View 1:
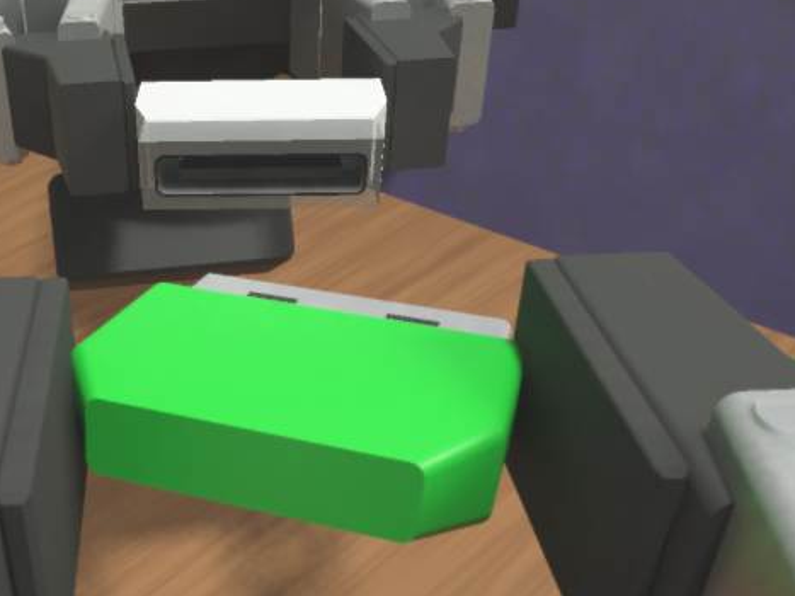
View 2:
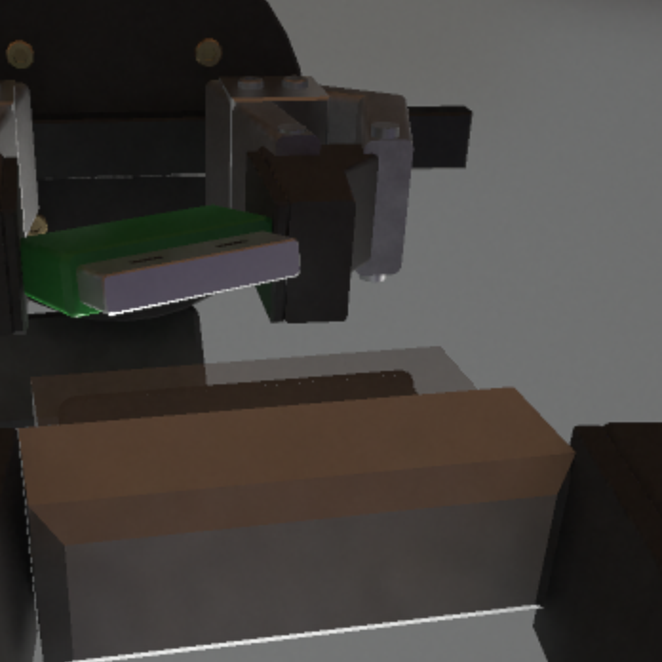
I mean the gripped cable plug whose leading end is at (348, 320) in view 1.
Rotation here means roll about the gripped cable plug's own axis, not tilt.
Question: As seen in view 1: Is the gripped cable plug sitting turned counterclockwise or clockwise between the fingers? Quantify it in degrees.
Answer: 4° clockwise
